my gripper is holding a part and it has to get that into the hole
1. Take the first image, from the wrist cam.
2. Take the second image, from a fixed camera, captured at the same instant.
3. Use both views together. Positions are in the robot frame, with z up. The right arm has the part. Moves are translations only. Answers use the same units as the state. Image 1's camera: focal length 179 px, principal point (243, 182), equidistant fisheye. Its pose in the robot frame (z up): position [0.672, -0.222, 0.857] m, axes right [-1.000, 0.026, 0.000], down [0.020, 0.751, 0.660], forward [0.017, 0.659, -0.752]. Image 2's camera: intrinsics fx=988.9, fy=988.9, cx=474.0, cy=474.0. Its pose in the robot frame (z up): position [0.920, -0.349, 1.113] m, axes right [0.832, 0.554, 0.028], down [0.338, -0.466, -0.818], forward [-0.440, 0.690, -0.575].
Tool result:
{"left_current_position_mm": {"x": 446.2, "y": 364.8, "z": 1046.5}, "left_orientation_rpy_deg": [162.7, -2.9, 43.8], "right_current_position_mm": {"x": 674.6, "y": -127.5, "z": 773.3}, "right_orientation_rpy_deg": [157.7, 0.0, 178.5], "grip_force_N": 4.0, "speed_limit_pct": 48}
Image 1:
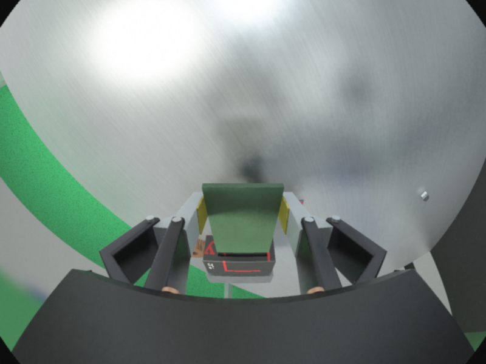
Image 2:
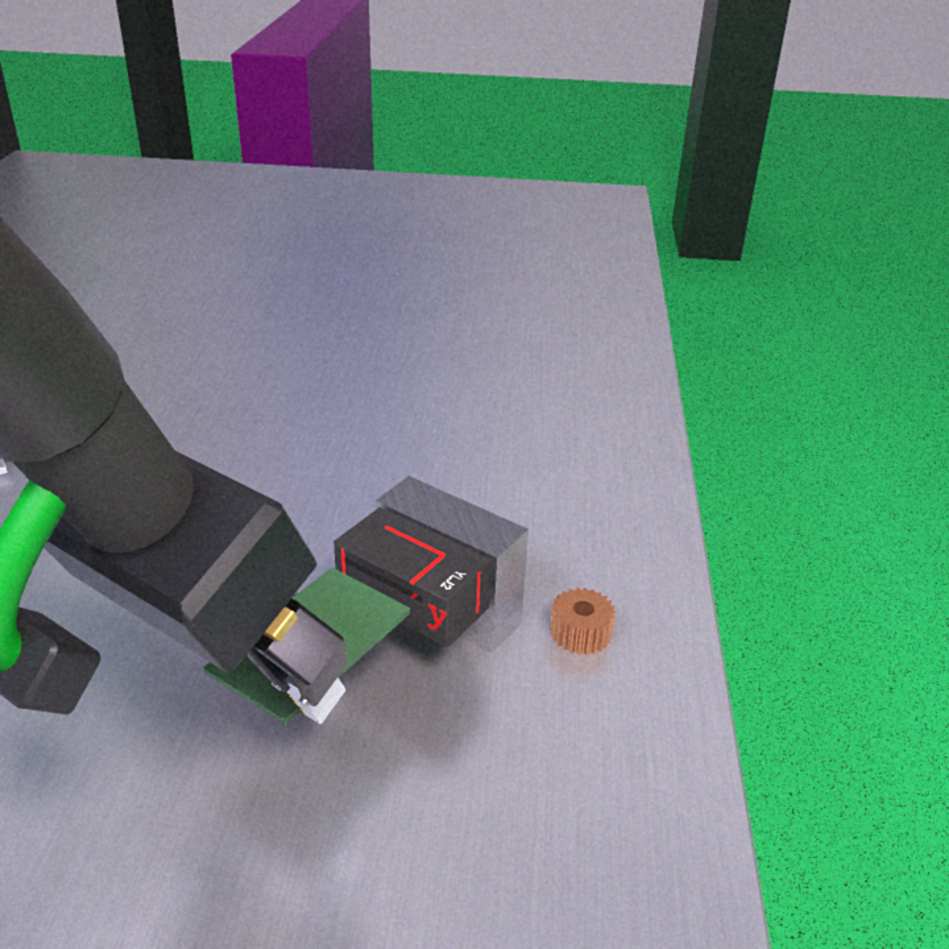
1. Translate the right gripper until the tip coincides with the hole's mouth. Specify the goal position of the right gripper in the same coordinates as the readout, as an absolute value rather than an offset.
{"x": 675.0, "y": -117.9, "z": 773.3}
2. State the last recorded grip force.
4.0 N
